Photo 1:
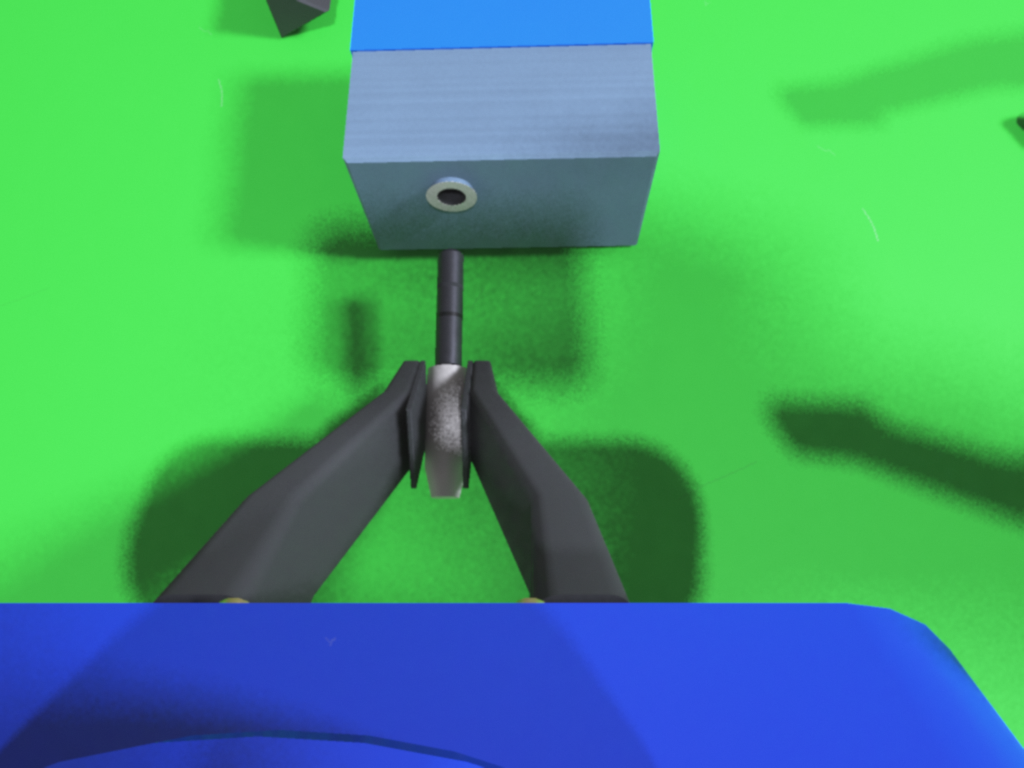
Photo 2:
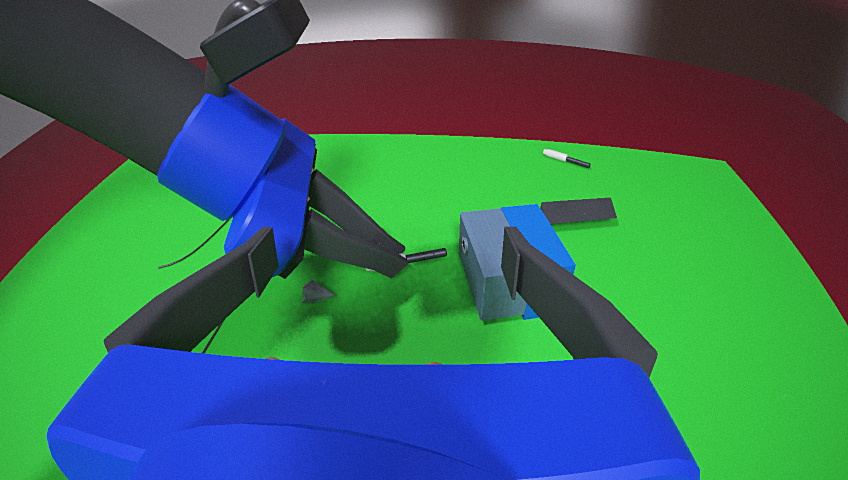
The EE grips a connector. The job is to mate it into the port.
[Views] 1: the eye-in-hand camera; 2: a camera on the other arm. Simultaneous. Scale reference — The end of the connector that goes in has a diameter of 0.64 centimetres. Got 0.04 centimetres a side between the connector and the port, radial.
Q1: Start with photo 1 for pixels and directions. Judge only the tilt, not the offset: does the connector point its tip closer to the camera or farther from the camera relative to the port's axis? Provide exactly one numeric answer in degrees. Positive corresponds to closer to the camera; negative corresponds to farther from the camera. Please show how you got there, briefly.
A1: Tip at (450, 252)
50 mm back along its center line: (446, 455)
If it were straight, that would be at (444, 450)
The difference has a component of 5.3 px farther from the camera
At about 1.13 px/mm, that's 5.3 / 1.13 = 4.7 mm
Its rear end leans asin(4.7 / 50) = 5° that way, so its tip points closer to the camera
Answer: 5
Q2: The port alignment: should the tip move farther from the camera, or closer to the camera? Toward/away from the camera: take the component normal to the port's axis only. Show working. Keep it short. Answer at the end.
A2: Photo 1: tip at (450, 252), port at (451, 196)
Photo 2: tip at (446, 251), port at (463, 244)
Let g be the gap along the axis, d the offset away from photo 1's camera, and s the offset to the right in photo 1
s ≈ 0.3 mm
In photo 1 it looks 13.2 mm out along the axis: 0.82 g + 0.57 d = 13.2
In photo 2 it looks 3.7 mm across the axis (down is positive): 0.69 d + 0.73 s = 3.7
Solving: g = 12.6 mm, d = 5.0 mm
Answer: closer
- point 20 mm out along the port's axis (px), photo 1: (449, 269)
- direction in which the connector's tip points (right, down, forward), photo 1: [0.00, -0.97, 0.25]
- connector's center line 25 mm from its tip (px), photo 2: (412, 258)
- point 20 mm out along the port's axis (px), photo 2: (436, 247)
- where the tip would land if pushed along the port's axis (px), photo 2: (463, 249)
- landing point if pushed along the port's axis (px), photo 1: (452, 208)
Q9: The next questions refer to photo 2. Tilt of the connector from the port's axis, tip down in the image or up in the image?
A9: up
